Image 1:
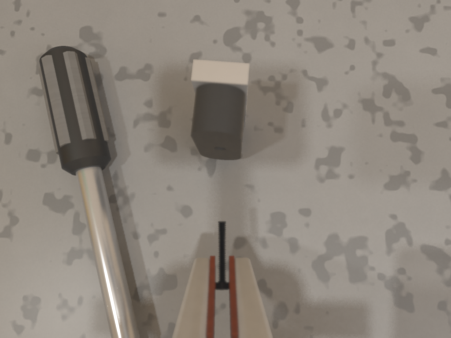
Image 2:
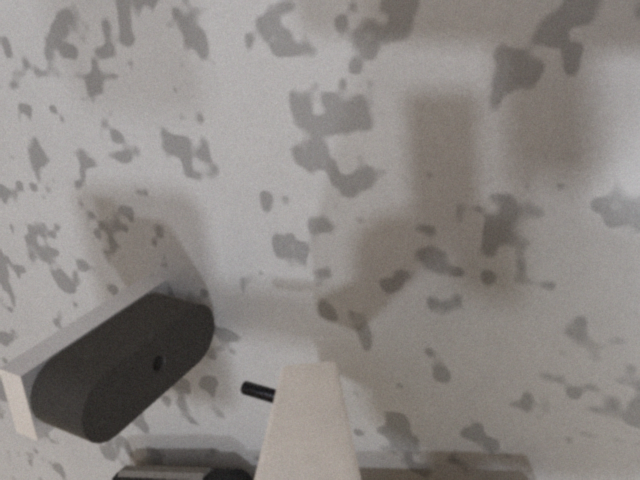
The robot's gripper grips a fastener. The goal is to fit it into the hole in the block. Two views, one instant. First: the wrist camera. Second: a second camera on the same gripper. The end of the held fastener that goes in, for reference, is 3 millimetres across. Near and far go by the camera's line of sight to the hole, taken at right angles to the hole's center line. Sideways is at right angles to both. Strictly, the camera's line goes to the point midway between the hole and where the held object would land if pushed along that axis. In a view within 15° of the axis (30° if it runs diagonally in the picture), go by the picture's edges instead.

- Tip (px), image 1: x=222, y=221
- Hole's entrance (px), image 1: x=219, y=148
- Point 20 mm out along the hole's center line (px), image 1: x=214, y=202
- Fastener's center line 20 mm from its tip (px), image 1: x=222, y=281
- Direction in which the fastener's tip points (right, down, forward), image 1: [-0.01, -0.97, 0.25]
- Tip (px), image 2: x=244, y=387
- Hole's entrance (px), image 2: x=159, y=363
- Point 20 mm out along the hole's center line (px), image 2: x=228, y=385
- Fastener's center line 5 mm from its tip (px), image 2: x=262, y=392
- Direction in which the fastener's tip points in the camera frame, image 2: [-0.84, -0.09, 0.54]
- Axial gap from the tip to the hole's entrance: 26.4 mm
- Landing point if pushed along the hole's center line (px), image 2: x=149, y=357
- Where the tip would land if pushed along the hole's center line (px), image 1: x=229, y=147

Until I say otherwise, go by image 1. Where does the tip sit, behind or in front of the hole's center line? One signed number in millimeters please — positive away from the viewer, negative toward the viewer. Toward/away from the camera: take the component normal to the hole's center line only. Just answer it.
-3.0

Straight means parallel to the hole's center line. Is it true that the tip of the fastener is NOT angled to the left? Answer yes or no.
no

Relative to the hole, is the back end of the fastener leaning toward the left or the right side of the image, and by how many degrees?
Toward the right side, 6 degrees

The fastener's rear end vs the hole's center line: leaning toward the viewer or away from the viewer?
Toward
